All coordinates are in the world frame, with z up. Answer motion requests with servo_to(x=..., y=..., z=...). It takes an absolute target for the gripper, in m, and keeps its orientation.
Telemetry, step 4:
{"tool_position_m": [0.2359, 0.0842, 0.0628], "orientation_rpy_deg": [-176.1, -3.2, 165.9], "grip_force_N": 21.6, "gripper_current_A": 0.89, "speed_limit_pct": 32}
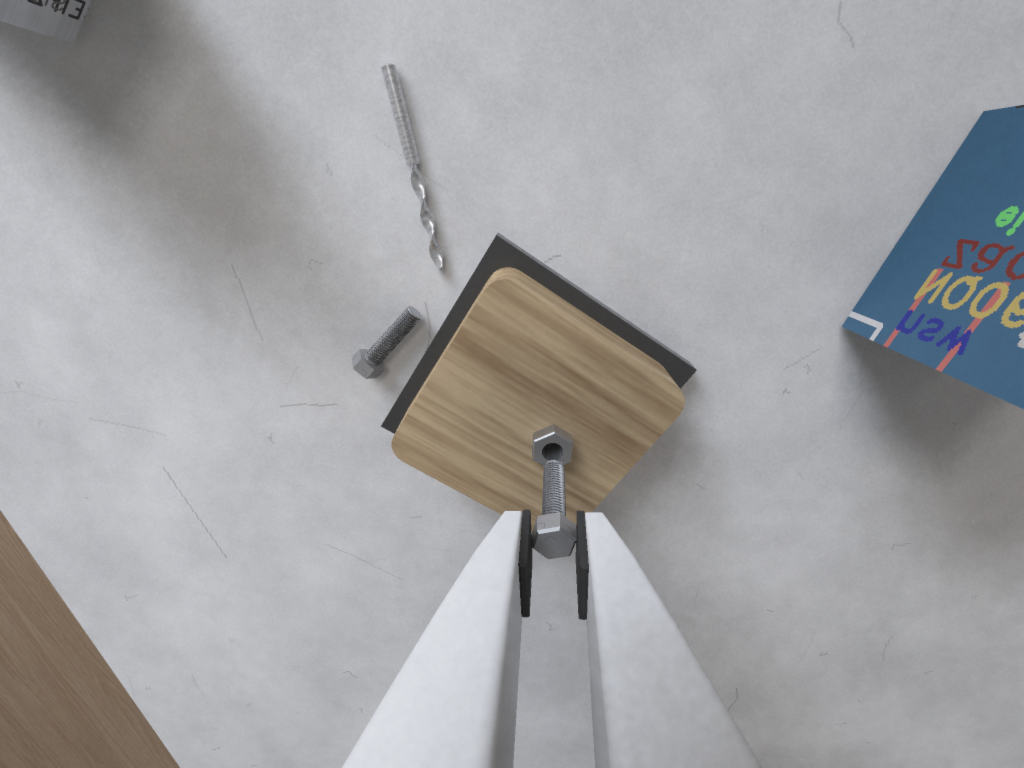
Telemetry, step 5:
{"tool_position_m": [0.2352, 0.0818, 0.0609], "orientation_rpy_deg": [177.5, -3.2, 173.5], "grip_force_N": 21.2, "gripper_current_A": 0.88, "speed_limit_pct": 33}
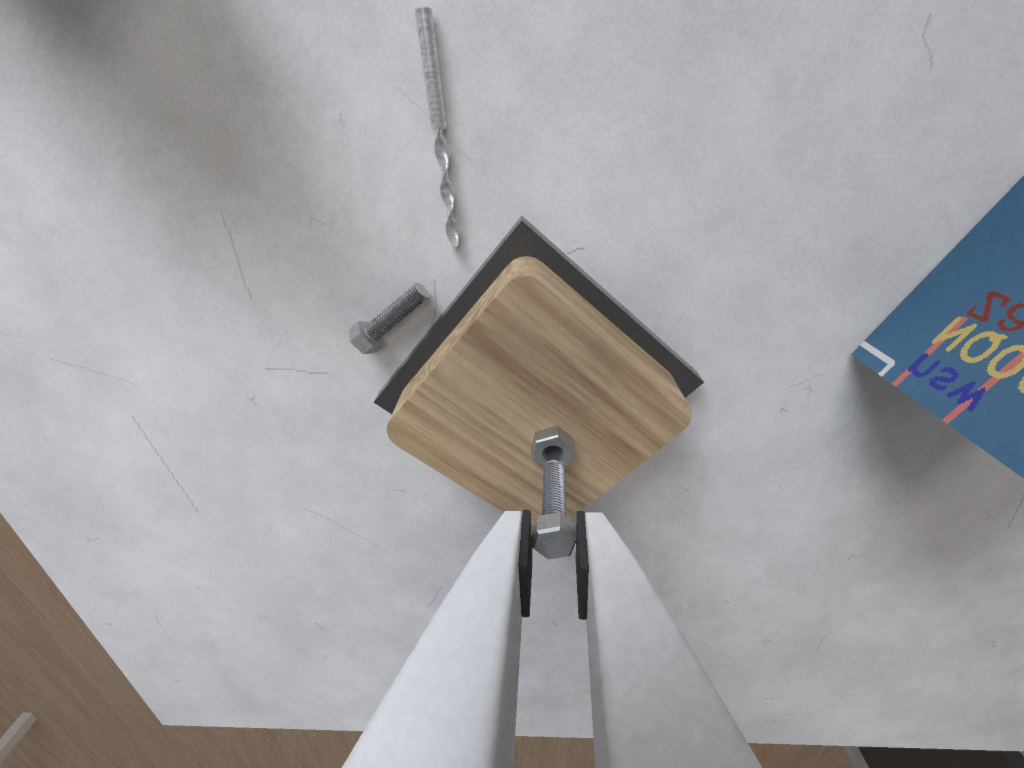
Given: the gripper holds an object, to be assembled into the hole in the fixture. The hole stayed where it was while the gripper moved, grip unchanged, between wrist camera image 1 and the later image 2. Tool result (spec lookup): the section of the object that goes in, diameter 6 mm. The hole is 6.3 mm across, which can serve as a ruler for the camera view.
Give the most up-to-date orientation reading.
[177.5, -3.2, 173.5]
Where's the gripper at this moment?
[0.2352, 0.0818, 0.0609]
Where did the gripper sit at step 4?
[0.2359, 0.0842, 0.0628]
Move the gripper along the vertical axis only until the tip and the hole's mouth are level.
servo_to(x=0.2352, y=0.0818, z=0.0548)
